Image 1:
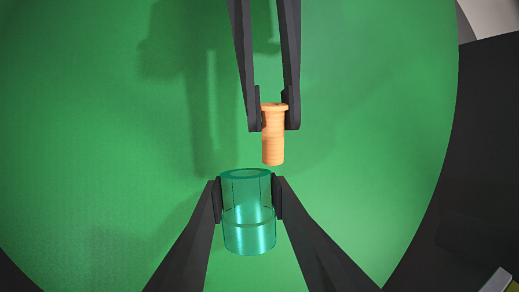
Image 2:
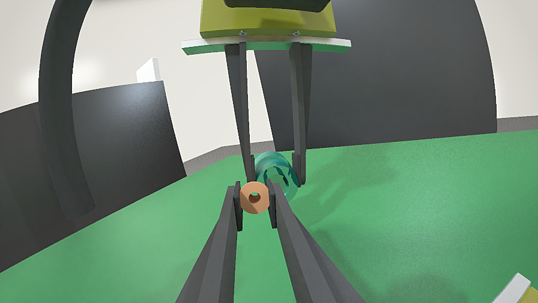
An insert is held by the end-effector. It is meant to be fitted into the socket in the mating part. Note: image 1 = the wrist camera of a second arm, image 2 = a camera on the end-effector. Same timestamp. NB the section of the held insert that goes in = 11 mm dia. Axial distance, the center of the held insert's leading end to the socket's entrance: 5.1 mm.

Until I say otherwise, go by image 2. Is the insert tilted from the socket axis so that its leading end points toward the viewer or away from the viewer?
away
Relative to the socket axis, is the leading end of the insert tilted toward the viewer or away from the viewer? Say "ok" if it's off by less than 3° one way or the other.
away
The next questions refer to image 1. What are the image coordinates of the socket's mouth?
(245, 172)
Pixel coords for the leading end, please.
(272, 161)
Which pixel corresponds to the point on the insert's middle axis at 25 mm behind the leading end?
(273, 111)
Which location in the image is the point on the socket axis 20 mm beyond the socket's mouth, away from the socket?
(242, 133)
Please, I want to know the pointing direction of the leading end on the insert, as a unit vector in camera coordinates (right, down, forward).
[0.02, 0.95, 0.32]
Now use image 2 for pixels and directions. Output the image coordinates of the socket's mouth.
(277, 186)
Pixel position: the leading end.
(254, 190)
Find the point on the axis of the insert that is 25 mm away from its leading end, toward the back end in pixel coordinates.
(254, 197)
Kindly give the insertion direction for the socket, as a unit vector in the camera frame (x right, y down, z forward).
[-0.09, -0.18, 0.98]
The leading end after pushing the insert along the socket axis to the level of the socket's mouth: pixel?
(254, 187)
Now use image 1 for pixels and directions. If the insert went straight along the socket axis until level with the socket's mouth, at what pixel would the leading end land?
(273, 170)
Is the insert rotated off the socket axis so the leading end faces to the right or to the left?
left
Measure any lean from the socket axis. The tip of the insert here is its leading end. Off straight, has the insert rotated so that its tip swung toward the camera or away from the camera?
Away from the camera
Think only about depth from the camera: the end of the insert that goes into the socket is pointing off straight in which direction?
Away from the camera
